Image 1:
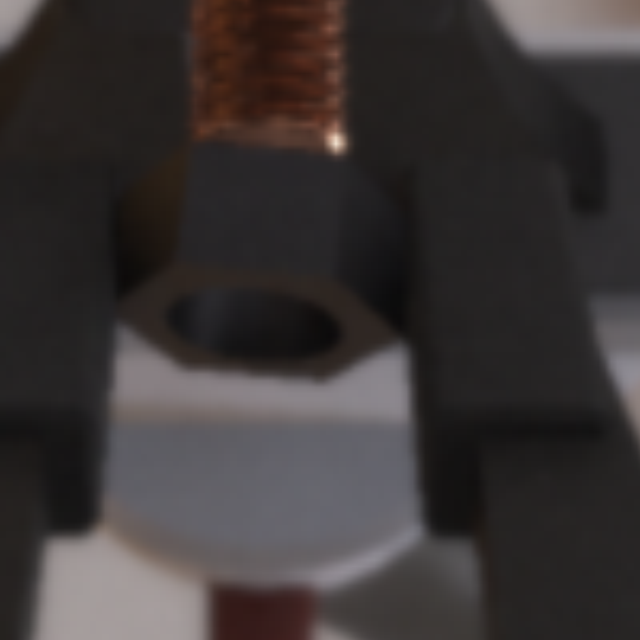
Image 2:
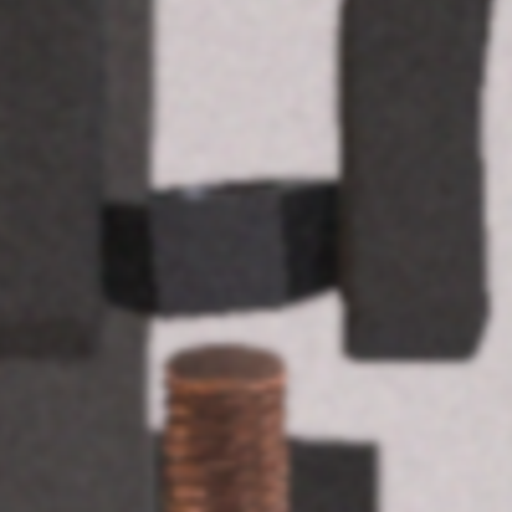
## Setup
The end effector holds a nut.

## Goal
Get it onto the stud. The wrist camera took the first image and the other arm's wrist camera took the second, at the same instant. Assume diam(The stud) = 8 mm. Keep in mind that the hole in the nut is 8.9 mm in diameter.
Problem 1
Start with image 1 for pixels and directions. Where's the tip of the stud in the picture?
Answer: [266, 151]
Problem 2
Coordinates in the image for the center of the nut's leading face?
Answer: [267, 202]
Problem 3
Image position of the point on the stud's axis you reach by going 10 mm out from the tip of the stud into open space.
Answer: [266, 340]
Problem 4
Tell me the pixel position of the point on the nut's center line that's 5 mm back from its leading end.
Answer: [257, 292]
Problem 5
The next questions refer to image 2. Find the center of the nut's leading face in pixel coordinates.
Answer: [226, 301]
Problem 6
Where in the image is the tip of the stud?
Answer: [225, 362]
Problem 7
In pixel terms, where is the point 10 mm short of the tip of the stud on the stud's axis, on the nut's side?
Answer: [225, 200]
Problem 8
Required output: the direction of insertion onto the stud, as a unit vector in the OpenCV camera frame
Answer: [-0.01, 0.90, 0.43]
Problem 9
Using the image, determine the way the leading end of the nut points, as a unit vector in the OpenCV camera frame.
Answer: [0.09, 0.96, 0.27]
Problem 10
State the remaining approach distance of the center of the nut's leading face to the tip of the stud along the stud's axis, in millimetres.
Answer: 3.3 mm
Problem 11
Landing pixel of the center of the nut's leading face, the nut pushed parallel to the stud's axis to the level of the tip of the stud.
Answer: [225, 353]
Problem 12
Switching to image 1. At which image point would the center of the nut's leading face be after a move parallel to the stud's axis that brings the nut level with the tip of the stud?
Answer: [267, 140]
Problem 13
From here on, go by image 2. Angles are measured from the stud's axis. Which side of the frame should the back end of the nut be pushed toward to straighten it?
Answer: Right
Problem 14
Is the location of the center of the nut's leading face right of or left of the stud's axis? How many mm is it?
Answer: 0.0 mm
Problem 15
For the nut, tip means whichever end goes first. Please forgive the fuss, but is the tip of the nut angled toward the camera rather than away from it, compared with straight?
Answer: Yes
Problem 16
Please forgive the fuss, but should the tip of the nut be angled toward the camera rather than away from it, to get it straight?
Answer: No
